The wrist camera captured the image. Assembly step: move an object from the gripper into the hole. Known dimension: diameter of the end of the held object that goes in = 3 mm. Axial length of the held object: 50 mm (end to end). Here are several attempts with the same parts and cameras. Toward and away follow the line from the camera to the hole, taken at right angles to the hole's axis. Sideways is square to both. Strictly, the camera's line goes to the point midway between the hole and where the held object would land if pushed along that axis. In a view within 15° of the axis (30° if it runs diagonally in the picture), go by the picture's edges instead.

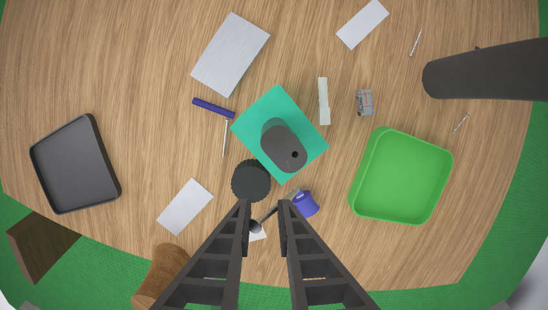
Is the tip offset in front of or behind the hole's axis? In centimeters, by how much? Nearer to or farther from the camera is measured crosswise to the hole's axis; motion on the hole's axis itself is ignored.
1.0 cm behind

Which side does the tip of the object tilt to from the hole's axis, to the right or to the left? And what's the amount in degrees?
26.5° right

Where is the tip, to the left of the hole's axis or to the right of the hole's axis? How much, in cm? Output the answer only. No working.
0.4 cm left
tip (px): x=300, y=186
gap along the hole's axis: 2.9 cm

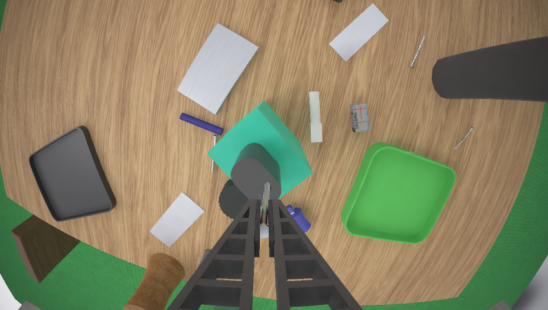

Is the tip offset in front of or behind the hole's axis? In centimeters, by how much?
0.9 cm in front

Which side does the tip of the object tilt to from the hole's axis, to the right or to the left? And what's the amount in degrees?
0.4° right
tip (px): x=267, y=181
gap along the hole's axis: 1.0 cm

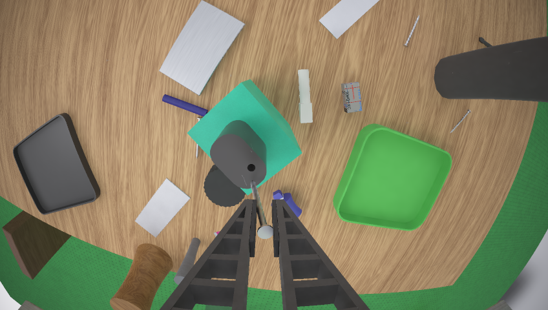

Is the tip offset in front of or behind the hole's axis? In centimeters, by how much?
0.8 cm behind

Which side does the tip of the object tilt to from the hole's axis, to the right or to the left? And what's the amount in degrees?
8.6° left

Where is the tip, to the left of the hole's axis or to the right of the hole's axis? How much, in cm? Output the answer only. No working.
0.1 cm right
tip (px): x=252, y=180
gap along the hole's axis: 0.0 cm

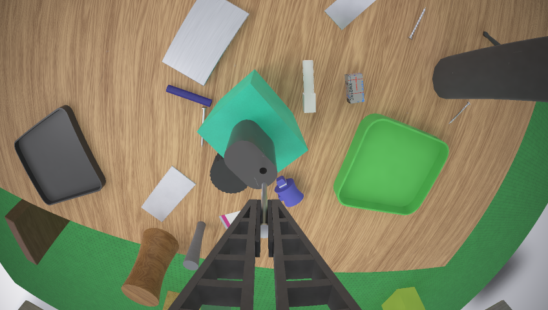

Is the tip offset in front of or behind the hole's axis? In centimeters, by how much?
0.3 cm behind

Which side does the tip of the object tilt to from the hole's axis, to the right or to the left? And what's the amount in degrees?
0.7° right

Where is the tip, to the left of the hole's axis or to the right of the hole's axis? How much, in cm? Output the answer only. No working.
0.1 cm right
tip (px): x=264, y=182
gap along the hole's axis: 0.8 cm

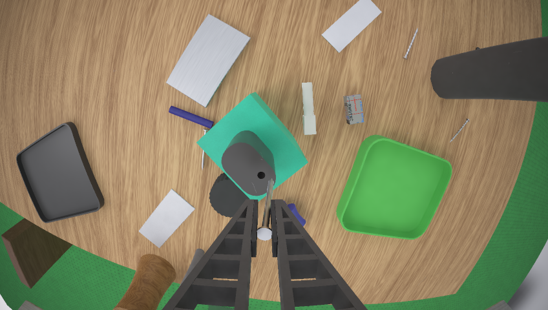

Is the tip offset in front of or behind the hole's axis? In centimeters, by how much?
0.1 cm behind

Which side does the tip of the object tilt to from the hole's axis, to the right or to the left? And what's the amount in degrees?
4.7° right

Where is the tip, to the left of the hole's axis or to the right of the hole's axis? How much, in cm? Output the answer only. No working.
0.6 cm right
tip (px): x=271, y=178
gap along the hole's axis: 0.3 cm

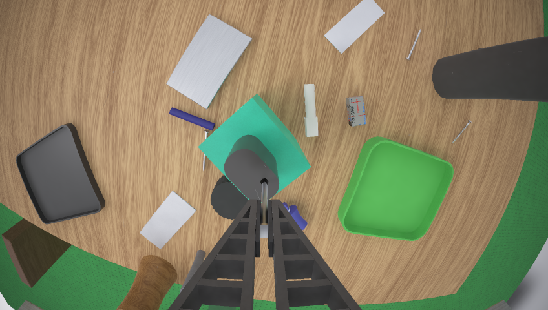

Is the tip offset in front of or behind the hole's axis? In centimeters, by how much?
0.0 cm

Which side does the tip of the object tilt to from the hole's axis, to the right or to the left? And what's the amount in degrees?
0.0°

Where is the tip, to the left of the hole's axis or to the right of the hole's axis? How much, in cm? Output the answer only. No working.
0.0 cm
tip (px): x=264, y=182
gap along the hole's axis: 0.0 cm
